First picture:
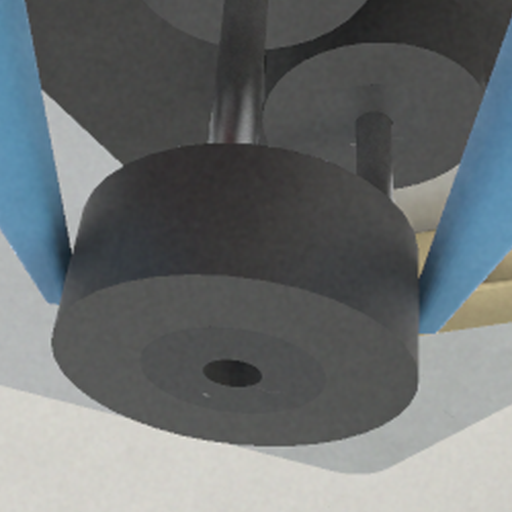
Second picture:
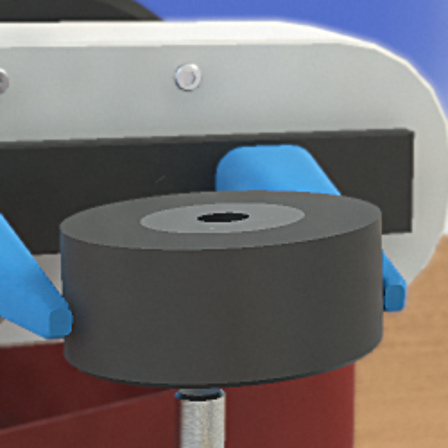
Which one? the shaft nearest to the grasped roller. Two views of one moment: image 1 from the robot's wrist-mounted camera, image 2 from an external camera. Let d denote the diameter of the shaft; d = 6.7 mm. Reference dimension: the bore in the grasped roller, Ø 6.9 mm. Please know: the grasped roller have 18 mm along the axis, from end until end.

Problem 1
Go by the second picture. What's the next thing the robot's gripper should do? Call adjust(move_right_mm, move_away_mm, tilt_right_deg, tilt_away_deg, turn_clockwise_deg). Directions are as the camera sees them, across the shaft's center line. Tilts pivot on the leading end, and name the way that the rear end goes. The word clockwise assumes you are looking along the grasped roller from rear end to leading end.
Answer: adjust(-3.4, 1.2, 2, 0, 0)
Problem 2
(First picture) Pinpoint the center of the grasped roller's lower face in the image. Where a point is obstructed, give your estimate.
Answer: (247, 247)
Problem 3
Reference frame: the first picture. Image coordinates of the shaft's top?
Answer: (228, 197)
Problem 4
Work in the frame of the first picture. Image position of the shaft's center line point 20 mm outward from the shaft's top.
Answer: (215, 335)
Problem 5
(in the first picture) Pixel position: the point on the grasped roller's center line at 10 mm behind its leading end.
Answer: (239, 316)
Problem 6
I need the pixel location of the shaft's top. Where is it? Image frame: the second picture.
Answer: (199, 390)
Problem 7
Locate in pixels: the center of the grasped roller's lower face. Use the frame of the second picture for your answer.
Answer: (226, 346)
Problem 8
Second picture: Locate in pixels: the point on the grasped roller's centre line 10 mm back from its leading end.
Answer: (224, 273)
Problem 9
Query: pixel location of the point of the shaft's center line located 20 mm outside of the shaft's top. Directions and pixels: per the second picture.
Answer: (201, 243)
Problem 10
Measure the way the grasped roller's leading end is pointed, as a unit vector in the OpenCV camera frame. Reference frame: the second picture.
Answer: [0.01, 1.00, 0.08]
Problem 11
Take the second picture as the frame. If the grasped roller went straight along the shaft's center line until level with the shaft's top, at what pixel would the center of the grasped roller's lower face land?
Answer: (225, 391)
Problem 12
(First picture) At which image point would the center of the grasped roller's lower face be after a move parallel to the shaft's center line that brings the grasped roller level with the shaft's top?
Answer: (250, 208)
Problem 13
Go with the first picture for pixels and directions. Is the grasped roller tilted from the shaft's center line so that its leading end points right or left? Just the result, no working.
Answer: Right
